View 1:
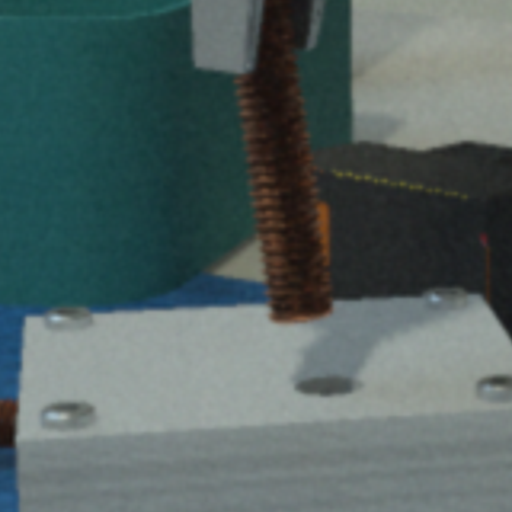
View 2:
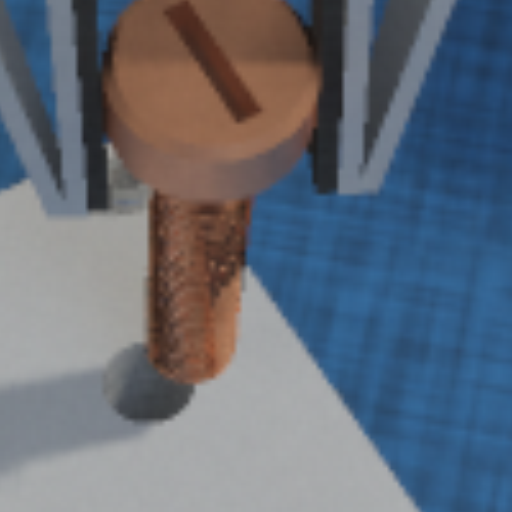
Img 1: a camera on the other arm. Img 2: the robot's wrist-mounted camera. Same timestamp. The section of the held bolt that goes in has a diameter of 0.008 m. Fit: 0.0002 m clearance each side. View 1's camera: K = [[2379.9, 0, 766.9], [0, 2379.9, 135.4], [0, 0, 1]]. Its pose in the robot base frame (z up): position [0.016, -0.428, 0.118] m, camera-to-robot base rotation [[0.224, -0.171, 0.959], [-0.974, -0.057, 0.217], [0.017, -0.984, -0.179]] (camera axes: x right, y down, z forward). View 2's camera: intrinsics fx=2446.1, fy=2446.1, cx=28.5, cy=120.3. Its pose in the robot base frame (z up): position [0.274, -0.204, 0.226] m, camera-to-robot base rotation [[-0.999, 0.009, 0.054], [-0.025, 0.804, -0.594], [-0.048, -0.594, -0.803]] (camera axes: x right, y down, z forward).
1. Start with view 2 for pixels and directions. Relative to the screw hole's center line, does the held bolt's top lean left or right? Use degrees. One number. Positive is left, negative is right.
-2
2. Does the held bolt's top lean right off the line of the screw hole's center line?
yes
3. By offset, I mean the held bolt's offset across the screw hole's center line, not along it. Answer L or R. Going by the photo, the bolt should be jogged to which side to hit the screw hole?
L
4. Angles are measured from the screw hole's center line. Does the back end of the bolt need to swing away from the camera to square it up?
Yes
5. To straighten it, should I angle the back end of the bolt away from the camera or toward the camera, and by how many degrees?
Away from the camera, 7 degrees
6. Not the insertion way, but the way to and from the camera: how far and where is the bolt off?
1.8 mm too close to the camera
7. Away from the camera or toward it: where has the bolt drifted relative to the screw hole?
Toward it
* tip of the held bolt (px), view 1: (301, 316)
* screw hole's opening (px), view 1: (329, 386)
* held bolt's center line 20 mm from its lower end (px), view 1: (278, 151)
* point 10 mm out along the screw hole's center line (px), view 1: (328, 305)
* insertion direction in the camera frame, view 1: [-0.02, 0.98, 0.18]
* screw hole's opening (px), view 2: (148, 382)
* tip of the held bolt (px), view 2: (190, 344)
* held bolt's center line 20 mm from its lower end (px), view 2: (198, 238)
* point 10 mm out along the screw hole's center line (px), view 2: (147, 323)
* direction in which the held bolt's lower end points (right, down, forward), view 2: [0.02, 0.50, 0.87]
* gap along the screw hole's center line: 9.5 mm
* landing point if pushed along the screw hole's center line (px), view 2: (189, 399)
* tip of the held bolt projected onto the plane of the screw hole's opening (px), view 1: (303, 393)
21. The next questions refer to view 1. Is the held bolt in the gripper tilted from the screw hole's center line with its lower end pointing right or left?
right
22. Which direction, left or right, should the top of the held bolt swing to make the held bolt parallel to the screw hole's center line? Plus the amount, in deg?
7° right
